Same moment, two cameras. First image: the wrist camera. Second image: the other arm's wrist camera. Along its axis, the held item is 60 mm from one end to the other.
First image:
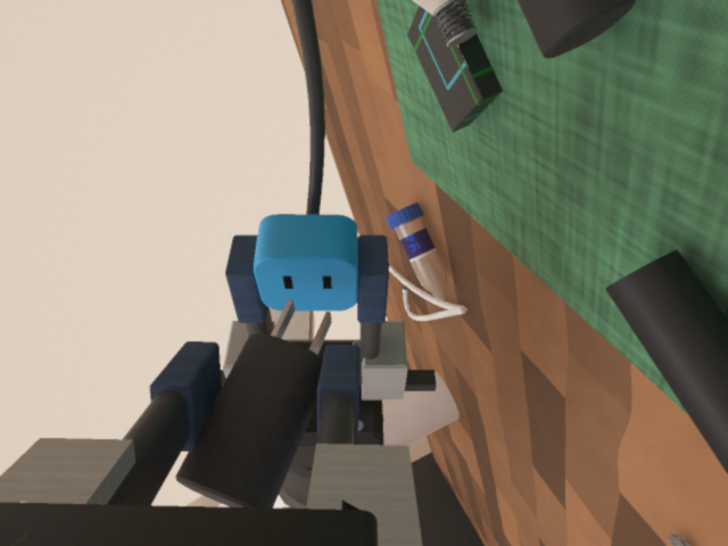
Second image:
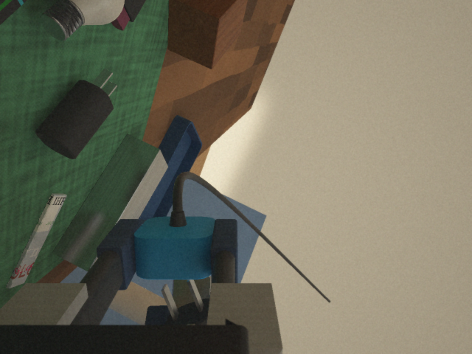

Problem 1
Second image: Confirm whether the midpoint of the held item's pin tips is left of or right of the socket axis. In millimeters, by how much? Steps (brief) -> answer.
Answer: Tip at x=176, y=282, socket at x=179, y=261
Gap along the axis ≈ 9.8 mm
Pushed straight in, it lands at x=175, y=262
Its miss has a component of 3.5 px left
Scale that way ≈ 2.19 px/mm
Offset = 3.5 / 2.19 = 1.6 mm
=> 1.6 mm left

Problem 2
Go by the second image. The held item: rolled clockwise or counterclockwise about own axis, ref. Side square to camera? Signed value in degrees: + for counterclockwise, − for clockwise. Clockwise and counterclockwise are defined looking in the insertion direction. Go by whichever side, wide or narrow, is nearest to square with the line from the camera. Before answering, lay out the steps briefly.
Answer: Across its tip, its midline runs from x=162, y=287 to x=190, y=277
Square to the camera, that would run from x=161, y=289 to x=190, y=275
So it's rolled about 19° counterclockwise
=> +19

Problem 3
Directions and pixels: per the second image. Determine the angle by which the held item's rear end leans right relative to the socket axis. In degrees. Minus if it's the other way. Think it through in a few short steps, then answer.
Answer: Tip at x=176, y=282
10 mm back along its center line: x=184, y=301
If it were straight, that would be at x=177, y=301
The difference has a component of 7.2 px right
At about 2.16 px/mm, that's 7.2 / 2.16 = 3.3 mm
Its rear end leans asin(3.3 / 10) = 19° that way, so its tip points left
=> +19

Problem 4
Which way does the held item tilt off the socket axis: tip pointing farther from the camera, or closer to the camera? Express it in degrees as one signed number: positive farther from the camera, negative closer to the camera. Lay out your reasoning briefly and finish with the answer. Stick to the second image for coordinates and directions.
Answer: Tip at x=176, y=282
10 mm back along its center line: x=184, y=301
If it were straight, that would be at x=177, y=301
The difference has a component of 1.2 px closer to the camera
At about 1.09 px/mm, that's 1.2 / 1.09 = 1.1 mm
Its rear end leans asin(1.1 / 10) = 6° that way, so its tip points farther from the camera
=> +6
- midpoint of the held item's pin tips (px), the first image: x=310, y=309
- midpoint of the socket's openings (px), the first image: x=307, y=282
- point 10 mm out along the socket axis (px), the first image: x=306, y=308
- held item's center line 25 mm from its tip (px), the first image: x=277, y=380
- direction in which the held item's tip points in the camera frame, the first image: [0.34, -0.80, 0.49]
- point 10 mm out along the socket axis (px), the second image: x=179, y=281
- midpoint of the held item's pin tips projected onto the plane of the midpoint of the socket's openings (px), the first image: x=312, y=284
